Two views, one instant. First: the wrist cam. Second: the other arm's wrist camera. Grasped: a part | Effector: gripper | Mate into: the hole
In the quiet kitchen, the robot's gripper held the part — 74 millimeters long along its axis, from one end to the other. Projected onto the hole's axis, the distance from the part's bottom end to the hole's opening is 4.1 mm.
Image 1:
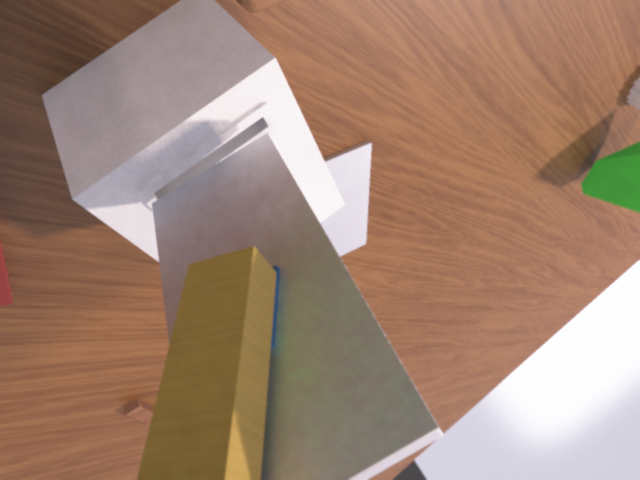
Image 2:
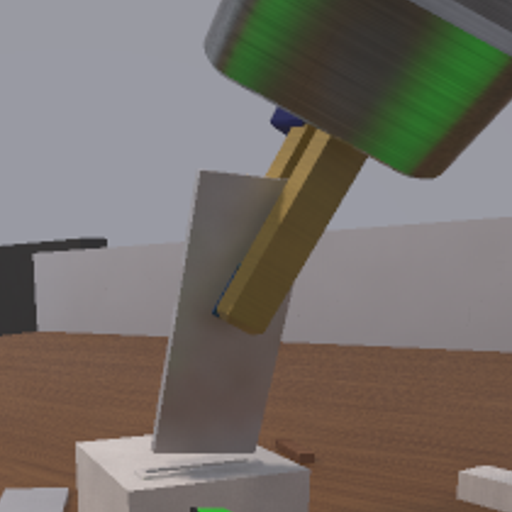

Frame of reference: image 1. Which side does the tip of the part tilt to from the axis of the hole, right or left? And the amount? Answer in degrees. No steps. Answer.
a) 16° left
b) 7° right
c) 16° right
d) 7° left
b
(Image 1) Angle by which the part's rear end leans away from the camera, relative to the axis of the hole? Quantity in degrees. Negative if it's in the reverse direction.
-10
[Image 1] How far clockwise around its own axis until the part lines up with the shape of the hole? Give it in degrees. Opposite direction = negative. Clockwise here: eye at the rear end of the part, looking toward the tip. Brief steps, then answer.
Across its tip, its midline runs from [155, 206] to [269, 136]
Matched to the hole, that would run from [155, 206] to [270, 136]
So it's rolled about 0°
Final answer: 0
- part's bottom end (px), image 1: [212, 171]
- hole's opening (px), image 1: [211, 160]
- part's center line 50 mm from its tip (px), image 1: [267, 338]
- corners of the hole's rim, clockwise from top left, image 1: [151, 195], [263, 116], [268, 126], [160, 203]
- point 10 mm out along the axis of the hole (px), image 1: [227, 184]
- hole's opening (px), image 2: [198, 465]
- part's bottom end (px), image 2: [203, 451]
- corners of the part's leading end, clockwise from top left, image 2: [150, 449], [250, 450], [254, 454], [153, 453]
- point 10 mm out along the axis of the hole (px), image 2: [198, 432]
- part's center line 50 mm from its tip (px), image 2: [238, 274]
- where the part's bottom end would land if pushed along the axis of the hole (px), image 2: [203, 465]
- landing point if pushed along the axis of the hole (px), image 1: [206, 161]
